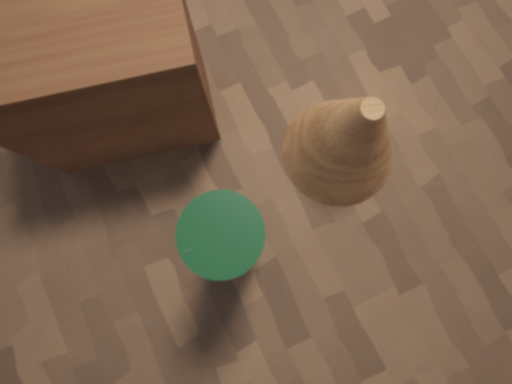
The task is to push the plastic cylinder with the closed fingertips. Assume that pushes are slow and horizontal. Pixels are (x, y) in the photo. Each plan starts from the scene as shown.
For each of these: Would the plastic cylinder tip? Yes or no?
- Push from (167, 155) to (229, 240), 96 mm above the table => Yes
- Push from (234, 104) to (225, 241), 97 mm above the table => Yes
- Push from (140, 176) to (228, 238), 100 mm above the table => Yes
